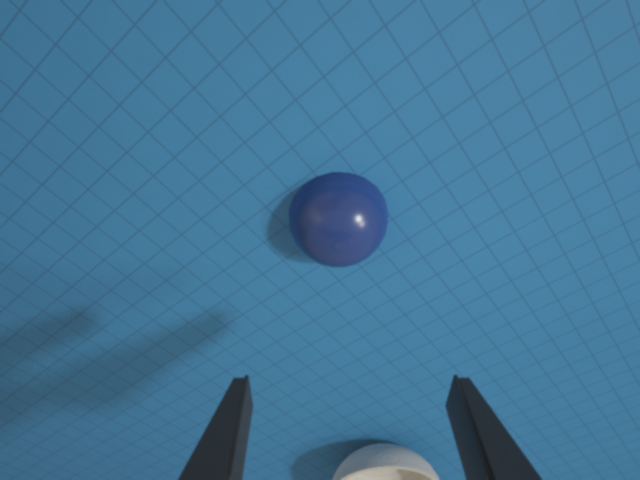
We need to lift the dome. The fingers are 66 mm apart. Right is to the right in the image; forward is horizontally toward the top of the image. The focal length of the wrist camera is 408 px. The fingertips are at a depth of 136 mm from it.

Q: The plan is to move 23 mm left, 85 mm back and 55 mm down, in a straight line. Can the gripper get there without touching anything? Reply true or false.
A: true

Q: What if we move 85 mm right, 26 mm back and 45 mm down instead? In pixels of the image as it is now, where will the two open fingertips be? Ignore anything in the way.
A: (454, 341) and (597, 341)

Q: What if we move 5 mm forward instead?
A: (249, 381) and (451, 381)
